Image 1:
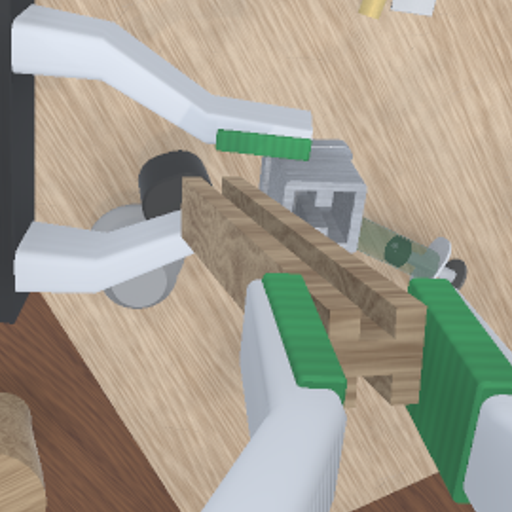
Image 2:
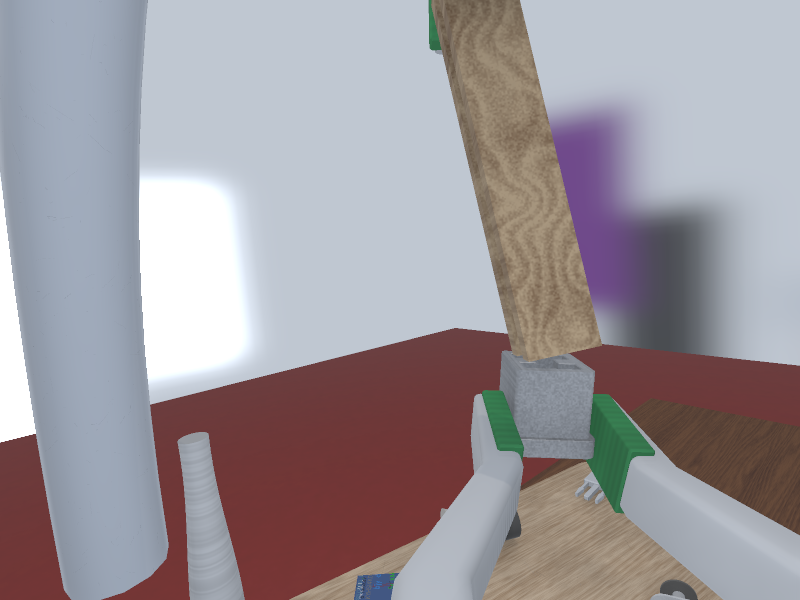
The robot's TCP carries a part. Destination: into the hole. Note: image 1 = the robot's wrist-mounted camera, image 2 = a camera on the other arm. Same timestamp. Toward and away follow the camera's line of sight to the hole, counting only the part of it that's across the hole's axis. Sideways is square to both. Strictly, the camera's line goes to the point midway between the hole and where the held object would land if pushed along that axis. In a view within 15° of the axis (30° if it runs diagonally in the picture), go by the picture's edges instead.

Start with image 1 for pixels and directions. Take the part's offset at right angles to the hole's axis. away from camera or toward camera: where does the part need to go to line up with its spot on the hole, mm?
away from camera, 20.1 mm

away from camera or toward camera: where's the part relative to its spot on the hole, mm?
toward camera, 20.1 mm

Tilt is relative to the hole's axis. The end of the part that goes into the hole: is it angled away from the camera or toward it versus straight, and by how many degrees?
Away from the camera, 10°

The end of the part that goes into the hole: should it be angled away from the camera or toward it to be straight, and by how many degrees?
Toward the camera, 10°

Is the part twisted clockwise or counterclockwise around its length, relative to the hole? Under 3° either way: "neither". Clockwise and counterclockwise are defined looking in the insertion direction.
neither

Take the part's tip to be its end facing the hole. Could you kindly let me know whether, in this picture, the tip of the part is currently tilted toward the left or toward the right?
The tip is tilted toward the left.

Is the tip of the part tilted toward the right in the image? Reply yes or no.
no
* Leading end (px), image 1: (210, 206)
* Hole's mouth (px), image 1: (321, 218)
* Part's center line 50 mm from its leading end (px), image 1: (285, 274)
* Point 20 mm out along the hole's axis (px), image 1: (341, 260)
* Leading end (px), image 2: (553, 350)
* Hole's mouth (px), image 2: (544, 360)
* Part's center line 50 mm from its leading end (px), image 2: (501, 127)
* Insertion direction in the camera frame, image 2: [-0.03, 0.99, 0.14]
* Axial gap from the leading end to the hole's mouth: 10.7 mm
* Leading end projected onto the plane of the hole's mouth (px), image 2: (550, 397)
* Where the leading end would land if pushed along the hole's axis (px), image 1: (205, 185)
